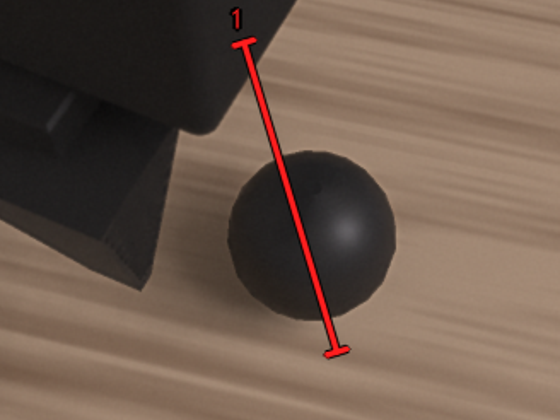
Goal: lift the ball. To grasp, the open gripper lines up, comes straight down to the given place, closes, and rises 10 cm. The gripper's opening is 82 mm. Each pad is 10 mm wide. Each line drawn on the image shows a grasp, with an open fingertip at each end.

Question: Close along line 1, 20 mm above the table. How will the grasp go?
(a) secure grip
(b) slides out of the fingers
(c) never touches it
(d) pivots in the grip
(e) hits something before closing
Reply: a
